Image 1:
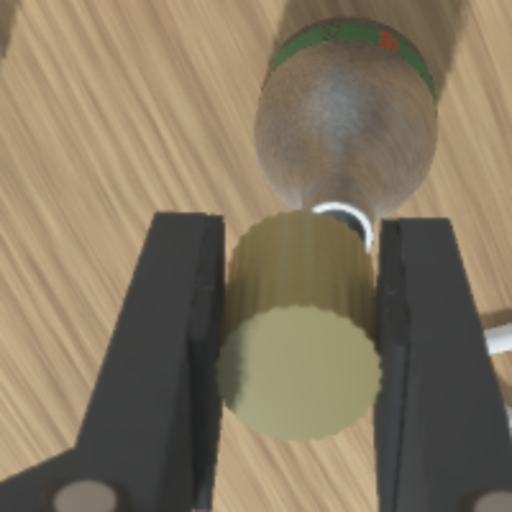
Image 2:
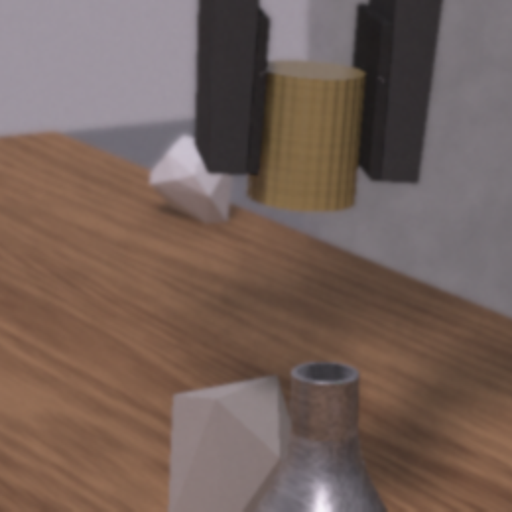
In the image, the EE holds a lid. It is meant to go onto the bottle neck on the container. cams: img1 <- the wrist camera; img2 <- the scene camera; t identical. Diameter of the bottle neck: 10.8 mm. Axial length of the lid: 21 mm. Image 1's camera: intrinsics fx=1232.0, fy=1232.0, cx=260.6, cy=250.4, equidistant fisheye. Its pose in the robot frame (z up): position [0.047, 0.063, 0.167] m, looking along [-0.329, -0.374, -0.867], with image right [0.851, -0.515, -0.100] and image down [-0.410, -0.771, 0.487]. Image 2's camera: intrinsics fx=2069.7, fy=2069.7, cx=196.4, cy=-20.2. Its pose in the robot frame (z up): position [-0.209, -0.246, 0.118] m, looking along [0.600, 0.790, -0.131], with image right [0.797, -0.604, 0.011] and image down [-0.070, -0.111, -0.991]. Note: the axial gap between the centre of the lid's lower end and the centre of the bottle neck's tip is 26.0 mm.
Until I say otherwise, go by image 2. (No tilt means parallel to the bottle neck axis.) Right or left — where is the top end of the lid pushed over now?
It is pushed over to the right.
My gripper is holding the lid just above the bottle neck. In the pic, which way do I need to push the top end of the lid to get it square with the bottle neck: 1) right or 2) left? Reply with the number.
2
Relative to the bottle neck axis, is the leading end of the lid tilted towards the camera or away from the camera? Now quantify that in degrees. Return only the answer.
Towards, 1 degree
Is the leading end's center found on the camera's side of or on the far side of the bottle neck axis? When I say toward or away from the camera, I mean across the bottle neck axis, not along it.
Far side
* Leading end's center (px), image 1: [301, 274]
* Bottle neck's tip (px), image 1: [335, 236]
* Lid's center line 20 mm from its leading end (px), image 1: [298, 370]
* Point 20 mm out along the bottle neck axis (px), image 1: [327, 311]
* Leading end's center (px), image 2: [300, 198]
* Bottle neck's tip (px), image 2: [325, 372]
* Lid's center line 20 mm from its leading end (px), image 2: [310, 76]
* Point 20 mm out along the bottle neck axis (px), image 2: [328, 249]
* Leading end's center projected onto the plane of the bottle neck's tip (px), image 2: [297, 355]
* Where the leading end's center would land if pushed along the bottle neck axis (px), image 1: [314, 179]
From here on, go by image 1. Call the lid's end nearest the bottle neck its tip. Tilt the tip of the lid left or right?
Right
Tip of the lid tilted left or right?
Left
